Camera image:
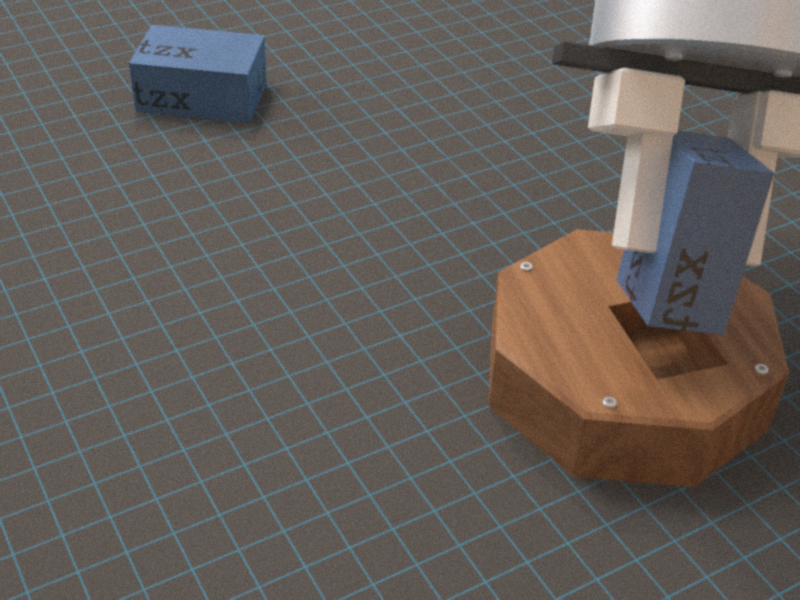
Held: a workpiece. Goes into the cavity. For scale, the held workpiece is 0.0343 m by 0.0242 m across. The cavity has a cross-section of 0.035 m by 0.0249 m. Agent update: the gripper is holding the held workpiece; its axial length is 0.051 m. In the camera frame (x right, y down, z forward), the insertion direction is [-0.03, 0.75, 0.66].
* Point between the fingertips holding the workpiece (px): [685, 257]
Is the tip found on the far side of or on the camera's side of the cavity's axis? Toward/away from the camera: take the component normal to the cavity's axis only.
Camera's side
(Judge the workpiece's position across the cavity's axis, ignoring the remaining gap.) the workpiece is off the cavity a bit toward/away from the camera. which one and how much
toward, 1.7 mm
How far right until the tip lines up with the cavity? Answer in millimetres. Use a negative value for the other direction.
1.8
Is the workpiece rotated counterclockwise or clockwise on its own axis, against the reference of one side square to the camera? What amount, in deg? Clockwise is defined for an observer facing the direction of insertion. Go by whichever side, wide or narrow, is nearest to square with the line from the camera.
24° counterclockwise
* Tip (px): [667, 307]
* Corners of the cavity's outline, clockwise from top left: [607, 306], [675, 292], [728, 364], [657, 379]
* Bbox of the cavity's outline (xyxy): [607, 292, 728, 379]
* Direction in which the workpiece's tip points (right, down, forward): [-0.17, 0.90, 0.39]
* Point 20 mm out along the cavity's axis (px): [678, 287]
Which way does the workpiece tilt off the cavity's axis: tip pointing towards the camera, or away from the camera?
Towards
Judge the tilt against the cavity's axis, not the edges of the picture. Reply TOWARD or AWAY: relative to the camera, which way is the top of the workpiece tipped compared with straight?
AWAY
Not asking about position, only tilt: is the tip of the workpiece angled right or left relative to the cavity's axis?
Left
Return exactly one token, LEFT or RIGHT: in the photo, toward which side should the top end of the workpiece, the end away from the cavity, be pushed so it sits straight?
LEFT
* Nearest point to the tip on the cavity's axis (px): [674, 305]
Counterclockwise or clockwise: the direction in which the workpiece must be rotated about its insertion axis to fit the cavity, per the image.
counterclockwise
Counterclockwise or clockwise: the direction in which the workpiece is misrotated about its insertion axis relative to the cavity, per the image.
clockwise
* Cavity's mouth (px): [666, 334]
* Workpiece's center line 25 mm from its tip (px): [689, 232]
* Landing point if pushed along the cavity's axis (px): [660, 336]
